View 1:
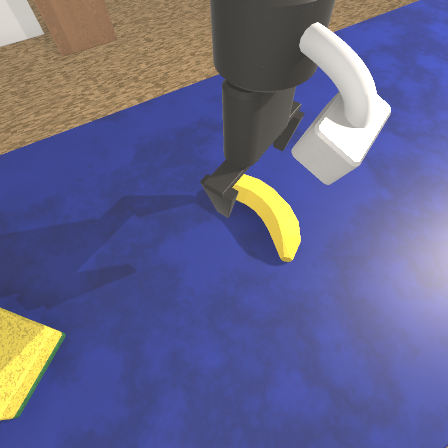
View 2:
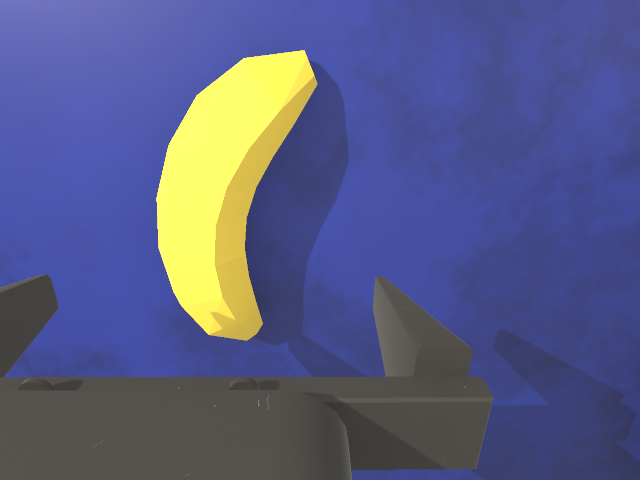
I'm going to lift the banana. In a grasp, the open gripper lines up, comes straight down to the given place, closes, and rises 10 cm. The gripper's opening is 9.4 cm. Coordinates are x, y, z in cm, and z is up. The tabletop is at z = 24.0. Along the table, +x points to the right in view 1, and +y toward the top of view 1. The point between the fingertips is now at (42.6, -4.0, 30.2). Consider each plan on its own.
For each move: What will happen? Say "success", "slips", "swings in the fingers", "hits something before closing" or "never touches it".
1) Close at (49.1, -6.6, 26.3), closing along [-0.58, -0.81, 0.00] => never touches it
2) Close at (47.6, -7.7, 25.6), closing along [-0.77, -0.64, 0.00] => slips
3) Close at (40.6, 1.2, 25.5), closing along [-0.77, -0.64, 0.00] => slips
